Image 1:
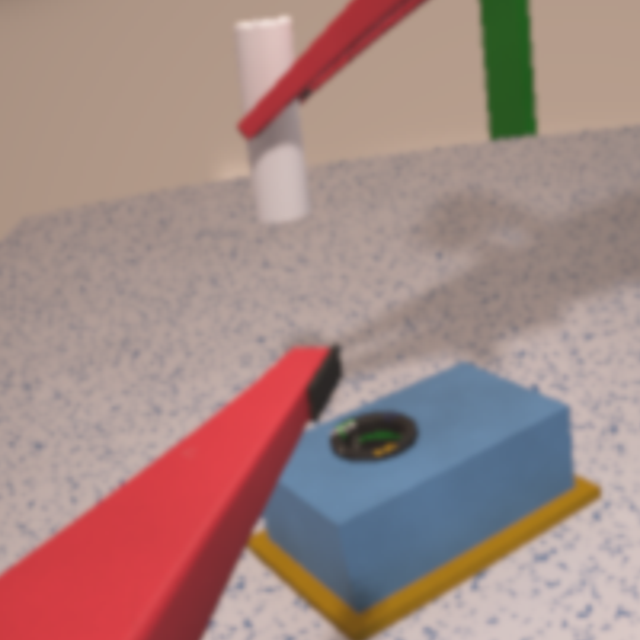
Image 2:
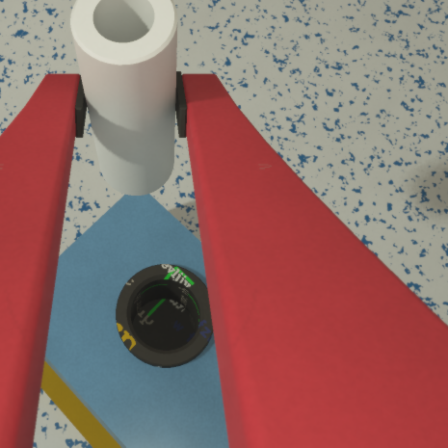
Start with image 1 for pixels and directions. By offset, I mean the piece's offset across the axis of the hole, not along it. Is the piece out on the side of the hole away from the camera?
No
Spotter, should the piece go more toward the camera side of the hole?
No
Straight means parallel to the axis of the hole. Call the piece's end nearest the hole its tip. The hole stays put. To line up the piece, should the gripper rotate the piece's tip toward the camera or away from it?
Rotate the tip 2° toward the camera.
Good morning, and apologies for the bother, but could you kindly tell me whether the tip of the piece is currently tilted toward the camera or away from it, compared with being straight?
Away
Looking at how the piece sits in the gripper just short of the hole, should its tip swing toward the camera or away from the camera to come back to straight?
Its tip should swing 2° toward the camera.
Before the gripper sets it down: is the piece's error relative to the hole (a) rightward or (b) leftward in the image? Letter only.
b
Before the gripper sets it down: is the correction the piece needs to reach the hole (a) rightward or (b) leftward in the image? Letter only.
a
